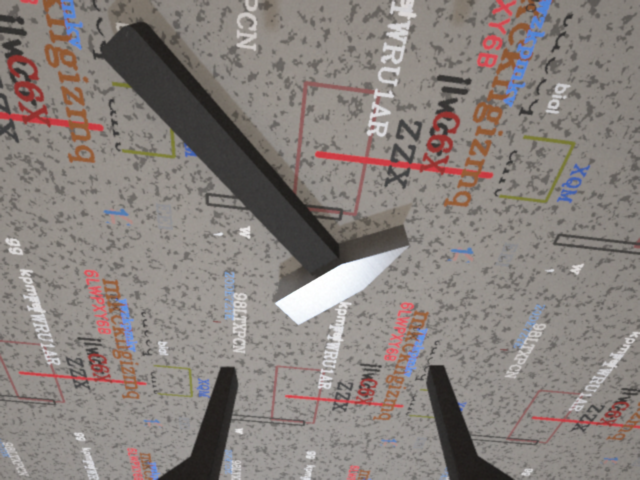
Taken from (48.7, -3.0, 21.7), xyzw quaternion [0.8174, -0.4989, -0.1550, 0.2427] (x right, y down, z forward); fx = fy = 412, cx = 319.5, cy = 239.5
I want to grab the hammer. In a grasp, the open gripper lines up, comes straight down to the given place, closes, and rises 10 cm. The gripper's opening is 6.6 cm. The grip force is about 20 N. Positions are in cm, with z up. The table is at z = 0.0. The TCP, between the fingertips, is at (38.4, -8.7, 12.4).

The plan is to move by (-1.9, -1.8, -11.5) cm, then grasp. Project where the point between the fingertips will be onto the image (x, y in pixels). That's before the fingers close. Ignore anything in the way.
(340, 247)

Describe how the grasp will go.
A finger hits the hammer on the way in.
